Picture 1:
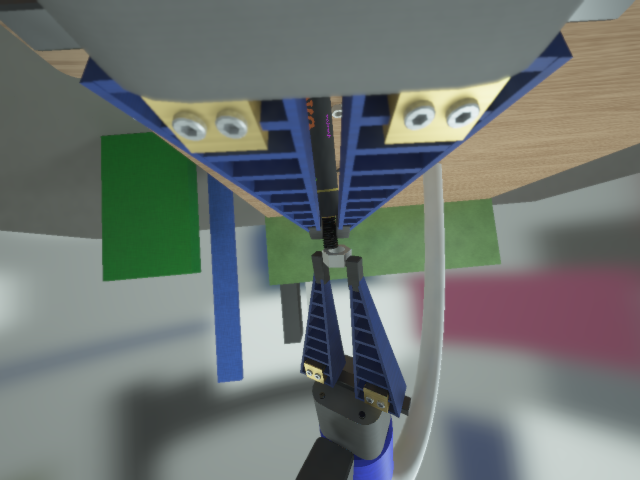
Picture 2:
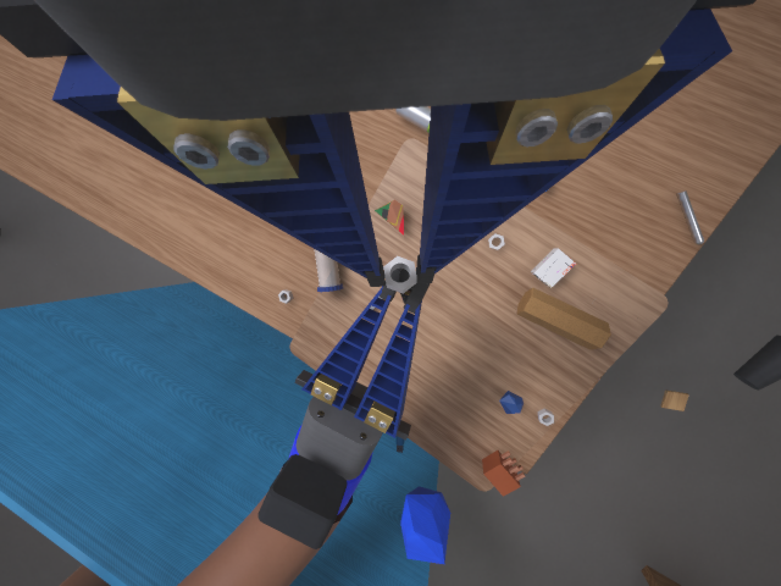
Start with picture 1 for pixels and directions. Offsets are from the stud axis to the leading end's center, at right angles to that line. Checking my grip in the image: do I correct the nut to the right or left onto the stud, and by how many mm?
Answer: Left, 3.4 mm
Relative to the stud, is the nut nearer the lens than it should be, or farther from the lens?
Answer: Nearer
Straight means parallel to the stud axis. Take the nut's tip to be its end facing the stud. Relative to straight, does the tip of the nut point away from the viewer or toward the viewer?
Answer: toward
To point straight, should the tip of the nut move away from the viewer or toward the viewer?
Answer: away
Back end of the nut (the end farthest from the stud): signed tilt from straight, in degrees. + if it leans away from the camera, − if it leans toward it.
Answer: 6°
